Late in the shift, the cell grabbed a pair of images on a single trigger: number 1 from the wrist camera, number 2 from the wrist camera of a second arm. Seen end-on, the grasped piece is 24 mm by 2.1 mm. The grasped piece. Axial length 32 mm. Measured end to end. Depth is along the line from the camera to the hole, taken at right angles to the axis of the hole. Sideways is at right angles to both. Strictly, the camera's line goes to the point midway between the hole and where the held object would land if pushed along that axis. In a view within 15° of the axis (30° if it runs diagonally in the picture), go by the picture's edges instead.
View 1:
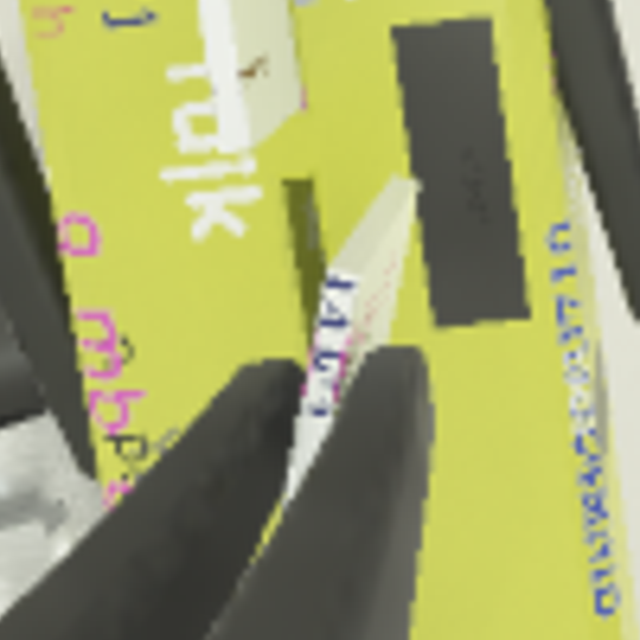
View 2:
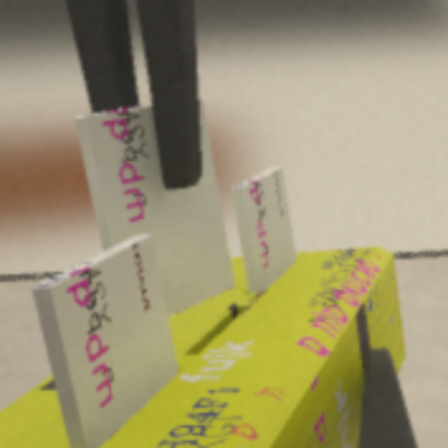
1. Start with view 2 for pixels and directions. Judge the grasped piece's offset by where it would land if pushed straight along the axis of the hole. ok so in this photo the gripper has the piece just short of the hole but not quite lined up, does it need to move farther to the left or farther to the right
farther to the right

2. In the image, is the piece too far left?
Yes

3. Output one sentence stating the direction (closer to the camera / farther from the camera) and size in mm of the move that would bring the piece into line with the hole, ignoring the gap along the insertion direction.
Move it 1.8 mm closer to the camera.

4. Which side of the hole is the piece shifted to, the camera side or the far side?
The far side, 1.8 mm.
